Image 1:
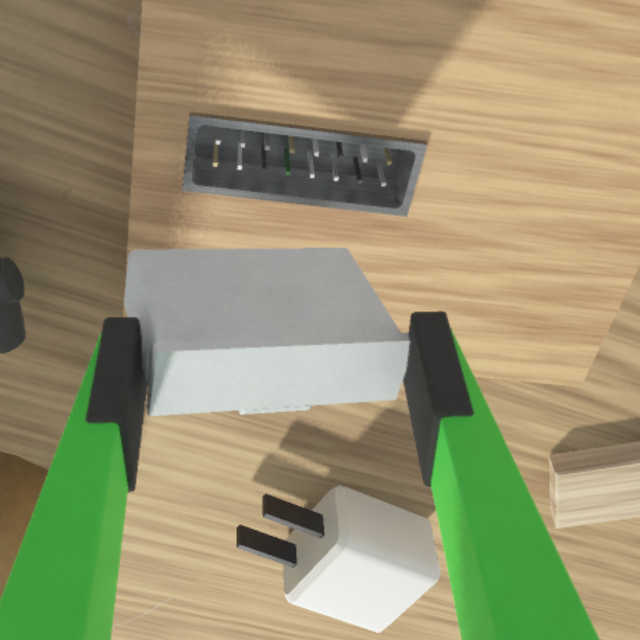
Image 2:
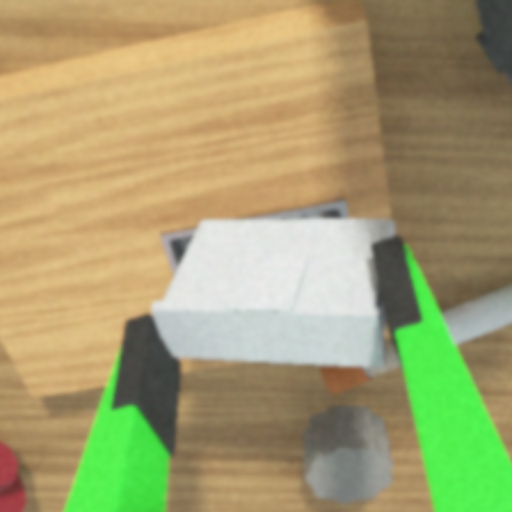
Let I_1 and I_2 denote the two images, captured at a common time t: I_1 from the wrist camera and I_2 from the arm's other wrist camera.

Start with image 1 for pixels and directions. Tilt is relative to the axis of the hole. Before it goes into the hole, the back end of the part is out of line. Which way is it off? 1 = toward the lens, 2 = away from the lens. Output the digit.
2

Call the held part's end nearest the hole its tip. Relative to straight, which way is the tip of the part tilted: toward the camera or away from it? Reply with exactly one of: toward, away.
toward

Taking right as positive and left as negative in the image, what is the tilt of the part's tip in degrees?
-15.2°

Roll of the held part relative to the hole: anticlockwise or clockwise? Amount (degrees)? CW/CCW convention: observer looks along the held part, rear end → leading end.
clockwise, 1.7°

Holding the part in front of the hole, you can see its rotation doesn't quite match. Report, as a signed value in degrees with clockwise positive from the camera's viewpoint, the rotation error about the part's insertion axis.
+1.7 degrees

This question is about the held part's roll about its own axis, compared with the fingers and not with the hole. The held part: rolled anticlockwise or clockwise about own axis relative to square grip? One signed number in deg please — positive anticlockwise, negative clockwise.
-10.7

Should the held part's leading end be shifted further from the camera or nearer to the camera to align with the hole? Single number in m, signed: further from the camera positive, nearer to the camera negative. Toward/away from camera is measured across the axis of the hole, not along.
-0.0092

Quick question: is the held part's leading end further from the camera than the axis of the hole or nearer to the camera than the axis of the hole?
further
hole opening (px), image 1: (302, 168)
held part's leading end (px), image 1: (238, 276)
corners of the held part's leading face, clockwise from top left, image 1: (128, 248), (349, 246), (335, 300), (123, 306)
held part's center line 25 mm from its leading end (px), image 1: (284, 375)
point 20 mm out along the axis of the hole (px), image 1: (309, 231)
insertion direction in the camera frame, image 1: [-0.01, -0.64, 0.77]
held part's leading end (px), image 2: (297, 242)
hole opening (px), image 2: (258, 245)
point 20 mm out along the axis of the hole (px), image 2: (259, 304)
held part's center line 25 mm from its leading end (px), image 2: (266, 335)
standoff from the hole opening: 0.0178 m
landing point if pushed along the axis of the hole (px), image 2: (292, 192)
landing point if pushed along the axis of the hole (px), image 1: (238, 218)
